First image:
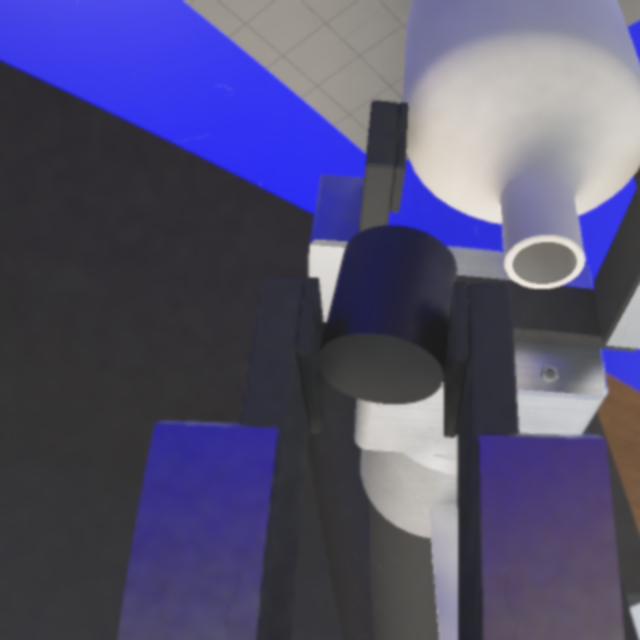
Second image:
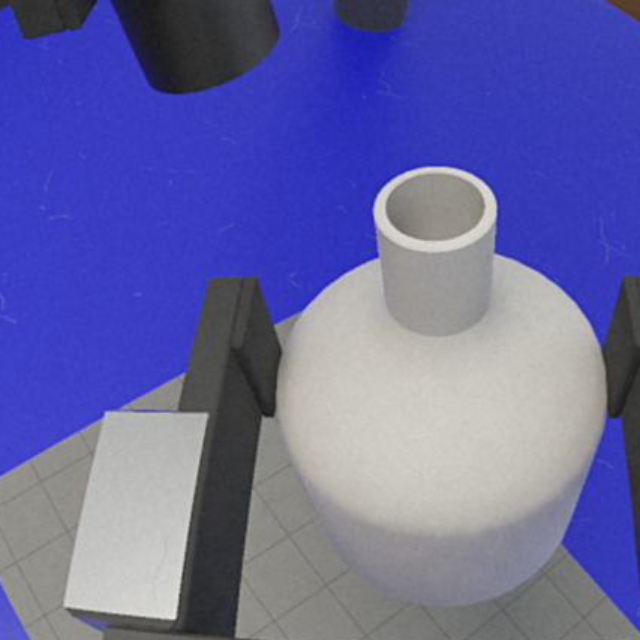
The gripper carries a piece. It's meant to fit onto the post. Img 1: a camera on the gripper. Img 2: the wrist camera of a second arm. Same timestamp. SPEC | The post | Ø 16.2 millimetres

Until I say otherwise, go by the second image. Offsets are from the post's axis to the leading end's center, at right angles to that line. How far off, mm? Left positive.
26.0 mm
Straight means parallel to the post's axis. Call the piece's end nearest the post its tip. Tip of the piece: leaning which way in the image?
Right
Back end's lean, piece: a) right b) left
b
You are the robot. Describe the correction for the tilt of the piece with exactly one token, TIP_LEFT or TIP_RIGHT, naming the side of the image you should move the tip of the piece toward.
TIP_LEFT
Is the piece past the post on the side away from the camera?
Yes
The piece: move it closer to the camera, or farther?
Closer
